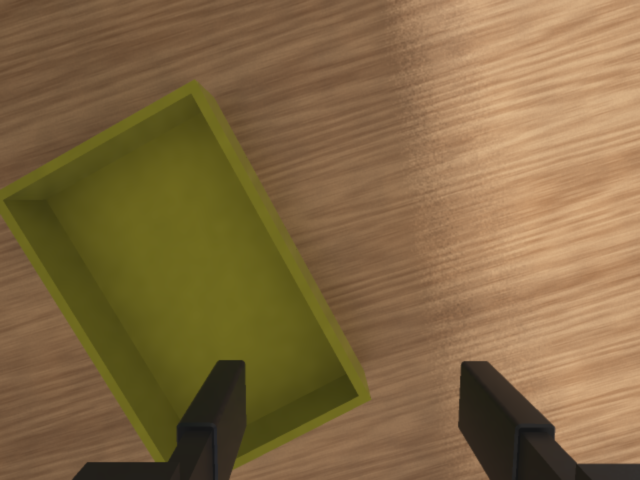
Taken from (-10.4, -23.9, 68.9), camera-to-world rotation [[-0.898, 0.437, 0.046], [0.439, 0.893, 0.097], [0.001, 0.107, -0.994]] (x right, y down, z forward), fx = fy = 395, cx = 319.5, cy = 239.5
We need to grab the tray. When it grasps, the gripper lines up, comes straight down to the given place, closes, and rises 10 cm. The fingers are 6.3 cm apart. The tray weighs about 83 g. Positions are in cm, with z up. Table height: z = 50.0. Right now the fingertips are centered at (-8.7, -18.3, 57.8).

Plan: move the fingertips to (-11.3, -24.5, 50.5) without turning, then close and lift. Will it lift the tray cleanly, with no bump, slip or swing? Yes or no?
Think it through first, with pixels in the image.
Open fingertips: (263, 176) and (400, 176)
Their height above the table: 0.5 cm
Way in: a finger hits the tray at (236, 173).
Answer: No
